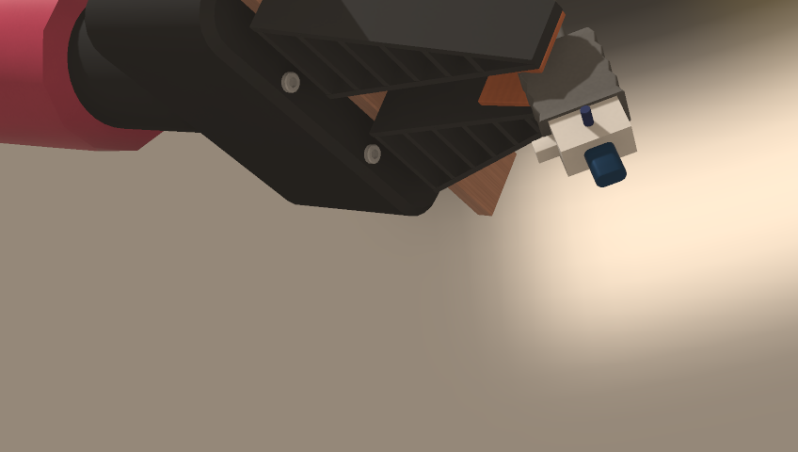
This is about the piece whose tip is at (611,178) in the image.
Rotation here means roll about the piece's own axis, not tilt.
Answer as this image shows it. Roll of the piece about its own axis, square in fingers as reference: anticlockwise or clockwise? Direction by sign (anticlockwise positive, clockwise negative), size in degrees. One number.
-19

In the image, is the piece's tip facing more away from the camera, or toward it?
Toward
